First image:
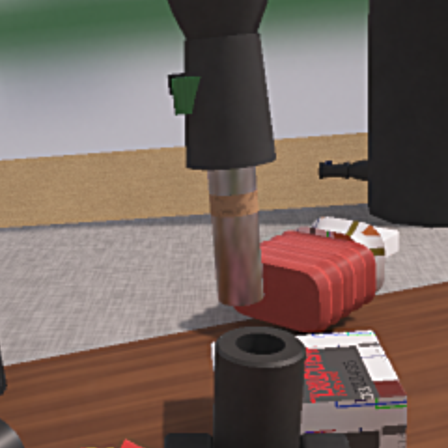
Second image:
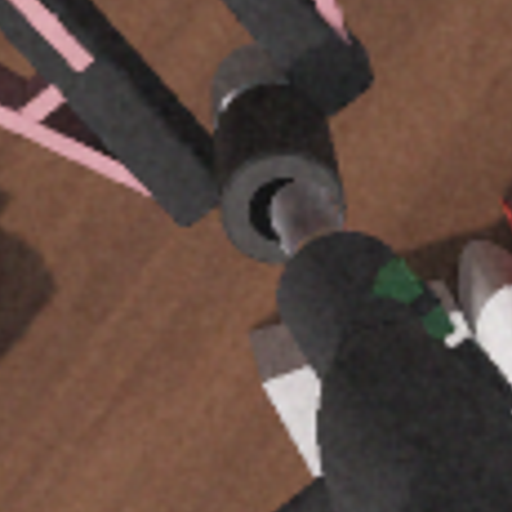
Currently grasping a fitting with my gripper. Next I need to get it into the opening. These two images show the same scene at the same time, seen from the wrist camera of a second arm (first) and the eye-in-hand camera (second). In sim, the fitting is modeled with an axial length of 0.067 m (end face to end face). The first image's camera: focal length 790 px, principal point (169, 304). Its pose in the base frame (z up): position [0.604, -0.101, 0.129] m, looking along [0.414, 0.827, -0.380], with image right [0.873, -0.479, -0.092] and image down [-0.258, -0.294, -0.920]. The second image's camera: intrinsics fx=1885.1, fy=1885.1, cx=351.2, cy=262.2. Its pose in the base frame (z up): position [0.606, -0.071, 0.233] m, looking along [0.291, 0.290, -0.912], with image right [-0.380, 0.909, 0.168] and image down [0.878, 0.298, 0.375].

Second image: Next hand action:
Tilt the fitting's rear end 7 deg to the left, pivoting on its leading end. Shift the fitting 1.4 mm to the left and 2.7 mm away from the viewer. Then slide it straight in.
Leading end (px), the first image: (240, 298)
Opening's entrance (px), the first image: (260, 343)
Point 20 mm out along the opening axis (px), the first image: (268, 171)
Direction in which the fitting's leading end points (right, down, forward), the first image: [0.10, 0.95, 0.31]
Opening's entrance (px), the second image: (283, 210)
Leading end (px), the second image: (300, 208)
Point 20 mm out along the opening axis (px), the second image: (300, 321)
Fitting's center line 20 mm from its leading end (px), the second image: (356, 322)
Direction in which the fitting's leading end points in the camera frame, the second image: [-0.22, -0.42, 0.88]
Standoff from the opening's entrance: 6.2 mm
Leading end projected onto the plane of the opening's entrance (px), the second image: (295, 177)
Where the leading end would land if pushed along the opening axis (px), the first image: (238, 349)
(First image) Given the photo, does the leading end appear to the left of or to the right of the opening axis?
Left
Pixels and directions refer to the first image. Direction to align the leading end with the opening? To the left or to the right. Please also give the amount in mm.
2.4 mm right
